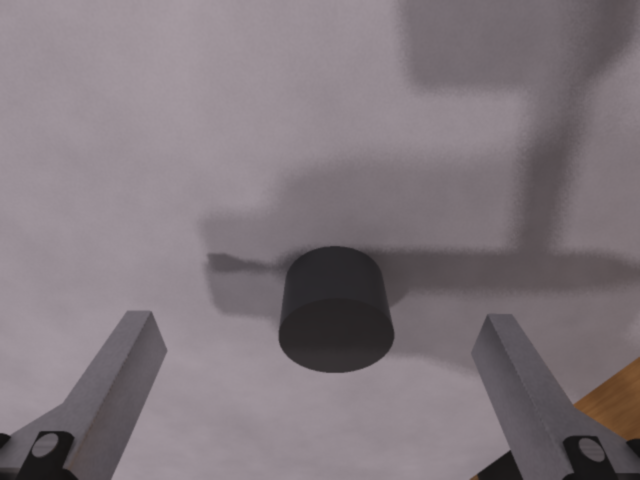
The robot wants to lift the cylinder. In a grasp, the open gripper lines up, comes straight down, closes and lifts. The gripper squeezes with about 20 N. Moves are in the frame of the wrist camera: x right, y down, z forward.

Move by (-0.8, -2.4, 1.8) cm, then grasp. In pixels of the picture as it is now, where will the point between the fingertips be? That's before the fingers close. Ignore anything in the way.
(298, 256)

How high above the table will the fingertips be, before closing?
0.8 cm

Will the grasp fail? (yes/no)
yes
